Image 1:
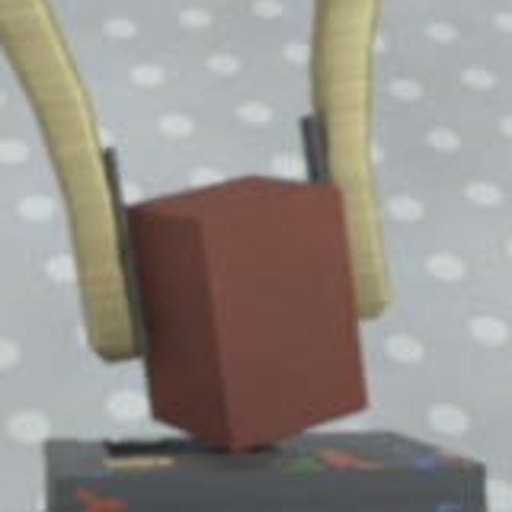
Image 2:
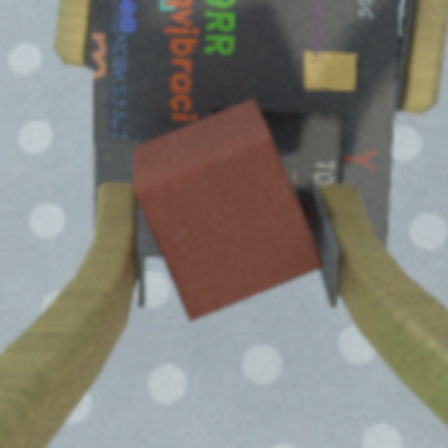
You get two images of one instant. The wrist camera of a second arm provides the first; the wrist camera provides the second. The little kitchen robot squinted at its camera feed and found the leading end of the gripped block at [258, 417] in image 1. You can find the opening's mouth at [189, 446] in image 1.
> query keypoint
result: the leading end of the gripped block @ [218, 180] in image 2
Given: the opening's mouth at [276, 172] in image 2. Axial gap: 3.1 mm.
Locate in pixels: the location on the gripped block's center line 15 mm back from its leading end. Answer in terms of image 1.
[240, 288]

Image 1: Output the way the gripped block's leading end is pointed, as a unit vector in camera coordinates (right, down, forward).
[0.14, 0.97, 0.19]

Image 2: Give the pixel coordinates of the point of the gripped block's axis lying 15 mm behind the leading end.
[224, 207]

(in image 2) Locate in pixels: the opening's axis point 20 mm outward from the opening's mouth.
[268, 239]

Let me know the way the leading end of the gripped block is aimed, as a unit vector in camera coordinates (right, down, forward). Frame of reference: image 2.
[0.00, -0.07, 1.00]

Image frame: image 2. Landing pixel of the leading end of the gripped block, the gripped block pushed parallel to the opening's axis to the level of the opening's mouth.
[220, 171]

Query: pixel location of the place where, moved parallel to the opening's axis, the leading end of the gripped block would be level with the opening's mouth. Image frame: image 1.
[259, 444]

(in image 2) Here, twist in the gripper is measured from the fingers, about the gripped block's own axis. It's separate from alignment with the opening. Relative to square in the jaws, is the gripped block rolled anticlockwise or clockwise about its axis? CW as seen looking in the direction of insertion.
Anticlockwise

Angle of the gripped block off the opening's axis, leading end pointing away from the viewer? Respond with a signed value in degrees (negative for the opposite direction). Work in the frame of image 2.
+13

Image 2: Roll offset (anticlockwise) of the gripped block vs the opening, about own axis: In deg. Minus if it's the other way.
+24

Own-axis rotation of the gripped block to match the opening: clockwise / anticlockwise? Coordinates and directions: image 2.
Clockwise

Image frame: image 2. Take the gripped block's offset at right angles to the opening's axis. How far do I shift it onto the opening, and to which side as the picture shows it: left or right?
7.9 mm to the right

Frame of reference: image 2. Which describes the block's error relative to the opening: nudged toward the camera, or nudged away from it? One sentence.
It's nudged away from the camera.

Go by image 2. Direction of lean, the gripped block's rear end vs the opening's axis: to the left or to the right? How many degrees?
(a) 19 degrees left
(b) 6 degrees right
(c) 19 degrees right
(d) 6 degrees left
b

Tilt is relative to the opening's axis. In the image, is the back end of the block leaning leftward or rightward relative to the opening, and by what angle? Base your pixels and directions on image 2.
Rightward, 6°
